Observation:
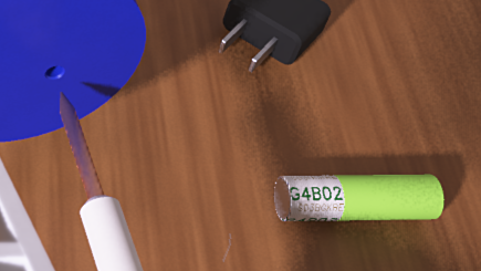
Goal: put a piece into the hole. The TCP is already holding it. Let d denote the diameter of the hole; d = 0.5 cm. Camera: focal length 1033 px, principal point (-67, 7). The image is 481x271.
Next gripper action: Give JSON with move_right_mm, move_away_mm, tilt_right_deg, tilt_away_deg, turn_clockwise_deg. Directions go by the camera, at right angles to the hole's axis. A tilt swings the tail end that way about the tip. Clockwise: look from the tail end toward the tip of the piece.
{"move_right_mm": 0.0, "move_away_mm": -0.2, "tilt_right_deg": 0, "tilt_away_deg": 0, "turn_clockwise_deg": 0}
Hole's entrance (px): (54, 72)
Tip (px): (61, 92)
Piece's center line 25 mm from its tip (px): (84, 163)
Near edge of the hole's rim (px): (53, 67)
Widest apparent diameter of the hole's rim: 17 px
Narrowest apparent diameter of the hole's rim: 10 px
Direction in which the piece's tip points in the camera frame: [-0.17, -0.71, 0.68]
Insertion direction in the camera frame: [-0.17, -0.71, 0.68]
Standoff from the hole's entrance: 7.2 mm
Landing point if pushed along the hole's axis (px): (54, 73)
